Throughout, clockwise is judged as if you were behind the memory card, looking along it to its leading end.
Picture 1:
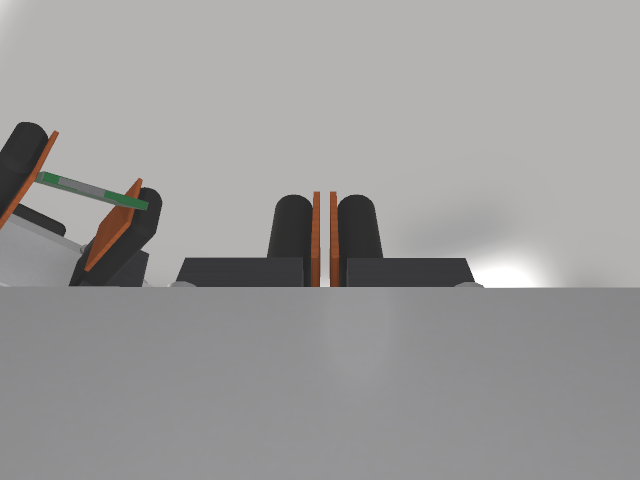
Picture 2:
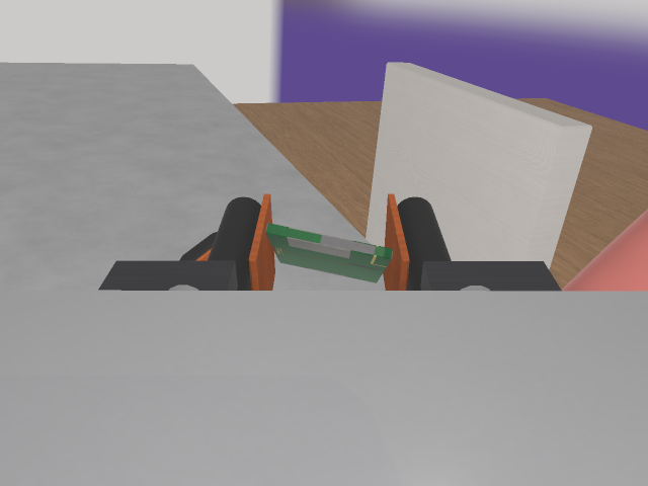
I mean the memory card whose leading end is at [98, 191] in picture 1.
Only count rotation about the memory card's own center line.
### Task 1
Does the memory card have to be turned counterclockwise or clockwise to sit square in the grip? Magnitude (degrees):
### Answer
12 deg counterclockwise
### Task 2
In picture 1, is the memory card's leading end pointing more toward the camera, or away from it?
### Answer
toward
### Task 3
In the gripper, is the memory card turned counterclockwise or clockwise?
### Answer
clockwise
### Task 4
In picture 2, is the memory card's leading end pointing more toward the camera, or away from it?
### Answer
away
